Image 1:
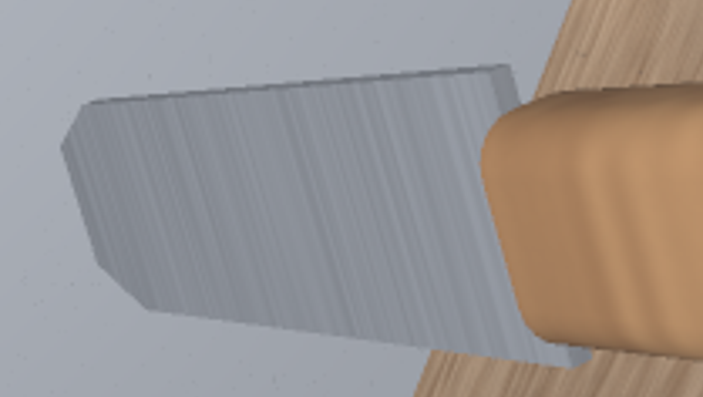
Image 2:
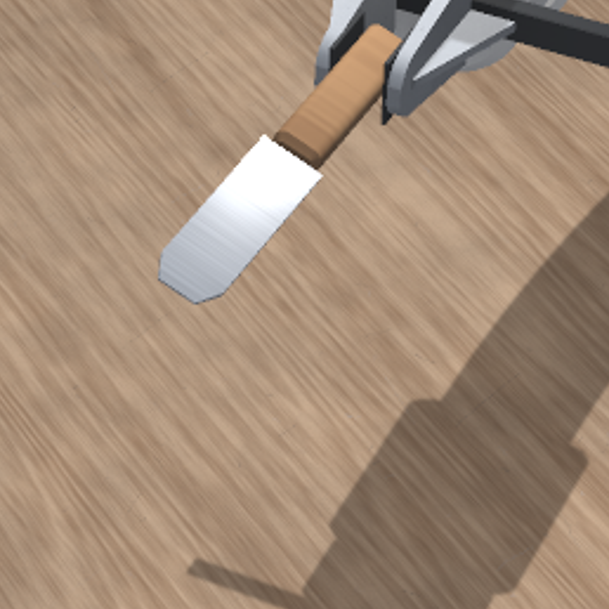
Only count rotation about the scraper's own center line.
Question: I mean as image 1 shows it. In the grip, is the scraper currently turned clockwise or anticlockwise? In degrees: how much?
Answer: 20 degrees anticlockwise
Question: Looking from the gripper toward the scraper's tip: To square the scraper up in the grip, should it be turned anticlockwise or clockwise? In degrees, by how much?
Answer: 20 degrees clockwise
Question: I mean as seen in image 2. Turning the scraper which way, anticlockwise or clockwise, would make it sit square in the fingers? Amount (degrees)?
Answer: 20 degrees anticlockwise
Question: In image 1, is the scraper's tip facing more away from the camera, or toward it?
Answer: away
